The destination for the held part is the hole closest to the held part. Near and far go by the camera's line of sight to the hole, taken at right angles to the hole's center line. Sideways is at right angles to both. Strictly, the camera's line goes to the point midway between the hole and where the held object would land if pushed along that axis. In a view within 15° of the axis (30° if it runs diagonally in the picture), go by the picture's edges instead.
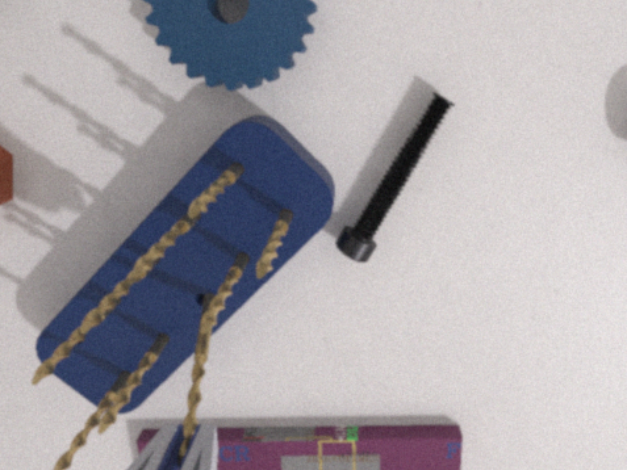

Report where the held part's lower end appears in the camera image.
[210, 296]

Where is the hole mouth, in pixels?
[202, 299]

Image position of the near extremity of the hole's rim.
[205, 294]

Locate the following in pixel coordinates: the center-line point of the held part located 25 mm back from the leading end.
[201, 350]

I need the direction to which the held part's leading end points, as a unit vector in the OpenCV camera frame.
[-0.11, -0.55, 0.82]

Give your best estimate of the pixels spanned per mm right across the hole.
3.3

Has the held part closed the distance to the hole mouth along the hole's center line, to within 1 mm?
Yes

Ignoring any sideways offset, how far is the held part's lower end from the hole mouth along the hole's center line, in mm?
0.5 mm

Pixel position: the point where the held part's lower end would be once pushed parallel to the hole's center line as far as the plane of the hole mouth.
[210, 296]

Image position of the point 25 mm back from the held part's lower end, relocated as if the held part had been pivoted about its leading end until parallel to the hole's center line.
[188, 332]

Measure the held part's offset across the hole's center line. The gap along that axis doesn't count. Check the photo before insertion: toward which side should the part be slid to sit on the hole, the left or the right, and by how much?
The left, 1.7 mm

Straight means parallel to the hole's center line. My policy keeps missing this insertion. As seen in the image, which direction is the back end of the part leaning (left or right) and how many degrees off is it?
Right, 13 degrees

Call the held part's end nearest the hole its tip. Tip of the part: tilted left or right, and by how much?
Left by 13°

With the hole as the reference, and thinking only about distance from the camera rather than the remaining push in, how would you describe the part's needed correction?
Further from the camera

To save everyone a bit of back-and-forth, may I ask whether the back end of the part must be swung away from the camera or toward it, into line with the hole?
Toward

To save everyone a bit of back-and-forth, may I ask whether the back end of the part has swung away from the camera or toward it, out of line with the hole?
Away
